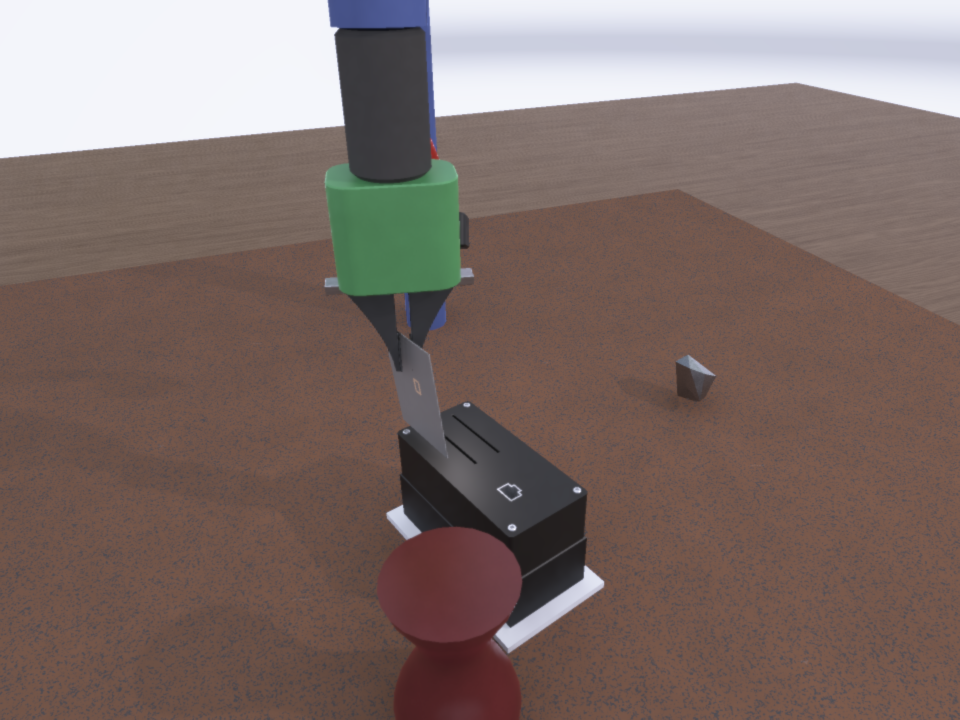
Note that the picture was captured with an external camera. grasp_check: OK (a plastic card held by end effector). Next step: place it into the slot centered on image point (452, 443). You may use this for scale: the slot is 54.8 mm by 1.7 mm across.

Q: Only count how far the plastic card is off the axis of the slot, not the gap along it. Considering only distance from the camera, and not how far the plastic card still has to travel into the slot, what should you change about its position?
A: Move it closer to the camera

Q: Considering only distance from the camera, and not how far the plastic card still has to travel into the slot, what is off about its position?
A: It is too far from the camera

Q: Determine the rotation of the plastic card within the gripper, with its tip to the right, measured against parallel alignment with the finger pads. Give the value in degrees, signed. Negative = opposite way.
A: 6

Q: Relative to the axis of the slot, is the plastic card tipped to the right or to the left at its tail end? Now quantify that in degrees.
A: Left, 5°

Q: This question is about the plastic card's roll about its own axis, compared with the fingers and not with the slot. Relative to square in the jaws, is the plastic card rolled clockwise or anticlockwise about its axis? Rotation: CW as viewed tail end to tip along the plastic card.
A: Anticlockwise

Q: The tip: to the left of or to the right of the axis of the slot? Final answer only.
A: Left

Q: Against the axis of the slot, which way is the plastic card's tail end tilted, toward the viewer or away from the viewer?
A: Toward

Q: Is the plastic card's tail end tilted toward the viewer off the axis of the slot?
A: Yes
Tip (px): (424, 438)
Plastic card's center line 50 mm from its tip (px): (413, 381)
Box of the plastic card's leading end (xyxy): [404, 419, 447, 457]
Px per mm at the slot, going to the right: 1.5
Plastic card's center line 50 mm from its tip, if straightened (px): (419, 376)
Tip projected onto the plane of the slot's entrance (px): (425, 441)
